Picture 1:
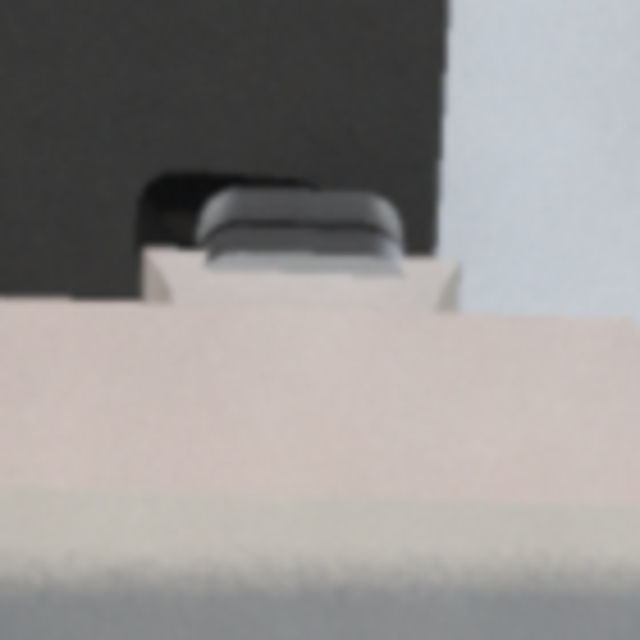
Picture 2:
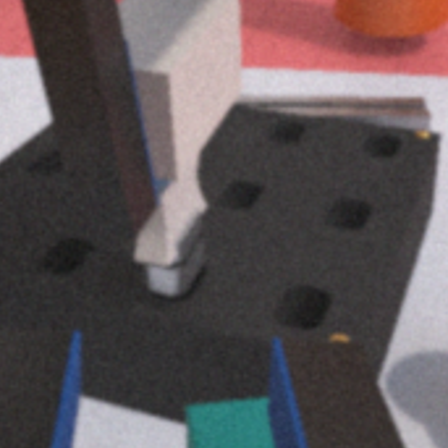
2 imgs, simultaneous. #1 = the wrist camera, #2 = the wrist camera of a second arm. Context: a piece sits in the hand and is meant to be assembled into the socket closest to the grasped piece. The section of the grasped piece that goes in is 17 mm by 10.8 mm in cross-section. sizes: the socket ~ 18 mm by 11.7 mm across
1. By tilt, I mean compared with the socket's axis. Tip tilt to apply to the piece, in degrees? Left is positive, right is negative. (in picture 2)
+2.9°
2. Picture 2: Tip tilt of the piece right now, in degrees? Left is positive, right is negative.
-2.9°
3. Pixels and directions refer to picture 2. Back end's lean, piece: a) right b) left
b
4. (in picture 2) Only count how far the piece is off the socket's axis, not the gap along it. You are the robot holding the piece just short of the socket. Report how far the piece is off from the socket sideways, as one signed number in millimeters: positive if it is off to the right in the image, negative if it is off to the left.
-0.8 mm
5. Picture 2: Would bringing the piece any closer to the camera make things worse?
Yes
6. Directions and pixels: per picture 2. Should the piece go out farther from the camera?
Yes
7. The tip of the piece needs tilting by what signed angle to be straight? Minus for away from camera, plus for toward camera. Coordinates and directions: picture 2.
+6.6°
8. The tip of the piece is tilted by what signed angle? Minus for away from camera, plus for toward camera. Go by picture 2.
-6.6°
